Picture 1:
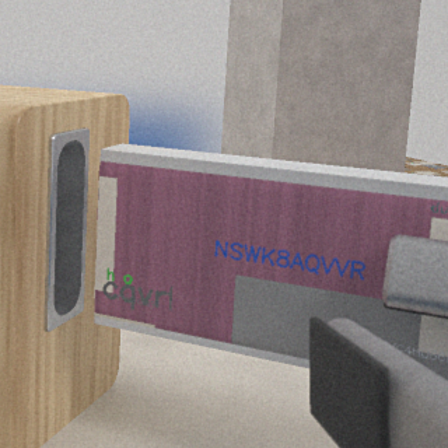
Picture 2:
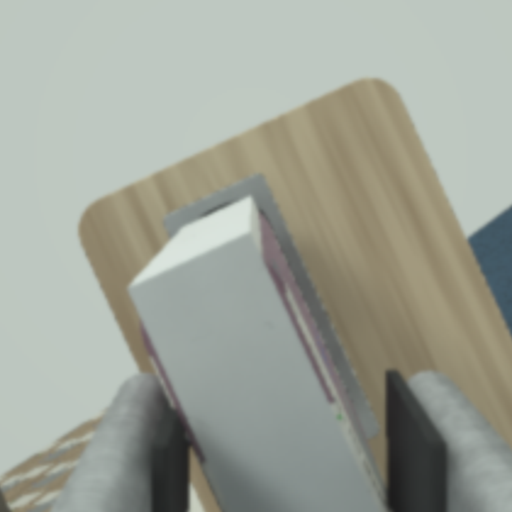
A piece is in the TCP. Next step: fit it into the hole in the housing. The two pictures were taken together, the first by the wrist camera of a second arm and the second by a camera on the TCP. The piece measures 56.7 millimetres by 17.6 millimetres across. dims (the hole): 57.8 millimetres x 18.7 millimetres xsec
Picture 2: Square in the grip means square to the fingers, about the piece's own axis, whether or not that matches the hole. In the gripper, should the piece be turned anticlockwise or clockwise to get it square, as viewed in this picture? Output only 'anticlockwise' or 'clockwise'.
clockwise

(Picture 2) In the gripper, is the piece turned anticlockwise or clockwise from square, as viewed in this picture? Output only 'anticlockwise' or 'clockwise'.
anticlockwise

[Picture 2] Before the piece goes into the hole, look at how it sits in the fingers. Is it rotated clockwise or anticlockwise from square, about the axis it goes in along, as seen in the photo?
It's rotated anticlockwise from square.
